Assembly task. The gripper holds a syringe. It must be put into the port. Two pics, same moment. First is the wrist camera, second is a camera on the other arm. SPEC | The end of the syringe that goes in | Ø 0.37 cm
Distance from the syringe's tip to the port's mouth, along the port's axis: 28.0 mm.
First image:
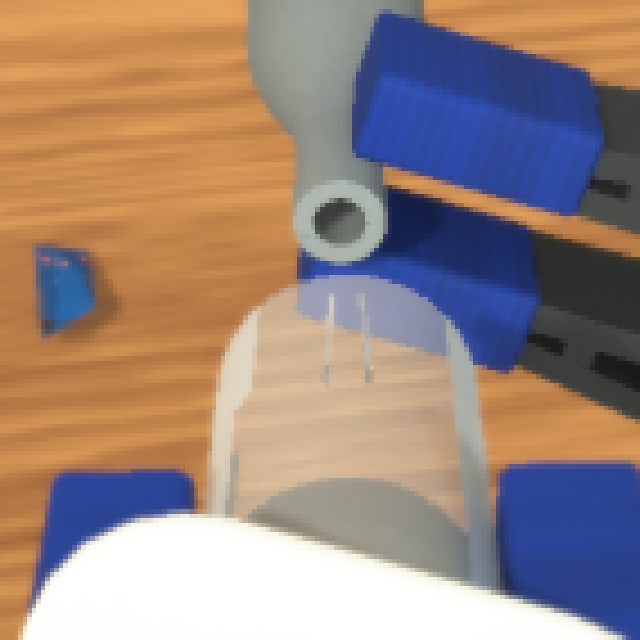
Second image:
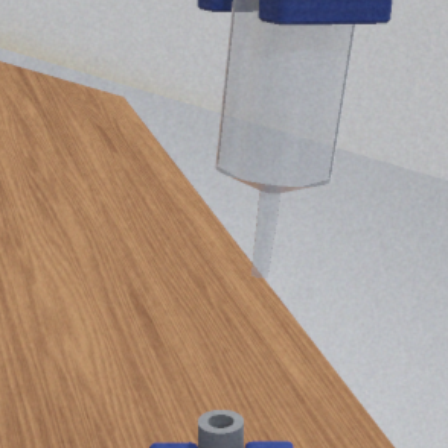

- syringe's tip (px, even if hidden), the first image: [346, 304]
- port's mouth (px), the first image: [339, 222]
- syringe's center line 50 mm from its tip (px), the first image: [348, 611]
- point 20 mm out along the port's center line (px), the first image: [341, 332]
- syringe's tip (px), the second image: [259, 275]
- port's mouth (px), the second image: [220, 421]
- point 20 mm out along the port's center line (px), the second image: [219, 322]
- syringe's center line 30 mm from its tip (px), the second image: [283, 96]
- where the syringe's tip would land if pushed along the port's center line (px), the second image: [258, 415]
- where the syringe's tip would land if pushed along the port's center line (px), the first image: [343, 151]
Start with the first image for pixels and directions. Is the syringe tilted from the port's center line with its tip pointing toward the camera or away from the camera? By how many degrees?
away, 7 degrees
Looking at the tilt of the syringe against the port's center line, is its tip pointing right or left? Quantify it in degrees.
0 degrees
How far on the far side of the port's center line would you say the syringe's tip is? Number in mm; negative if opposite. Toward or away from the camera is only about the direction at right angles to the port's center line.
-7.3
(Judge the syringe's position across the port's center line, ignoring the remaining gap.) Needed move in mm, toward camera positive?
-7.3 mm
